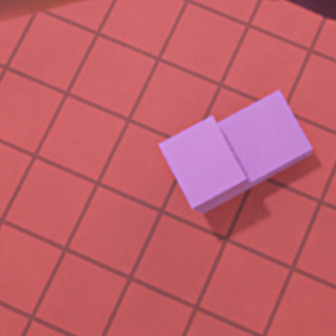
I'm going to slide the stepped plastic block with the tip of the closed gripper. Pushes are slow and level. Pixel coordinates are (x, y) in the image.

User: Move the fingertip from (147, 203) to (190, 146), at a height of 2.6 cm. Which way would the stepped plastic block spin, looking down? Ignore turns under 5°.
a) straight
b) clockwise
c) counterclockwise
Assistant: b

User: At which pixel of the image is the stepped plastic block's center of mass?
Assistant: (229, 156)
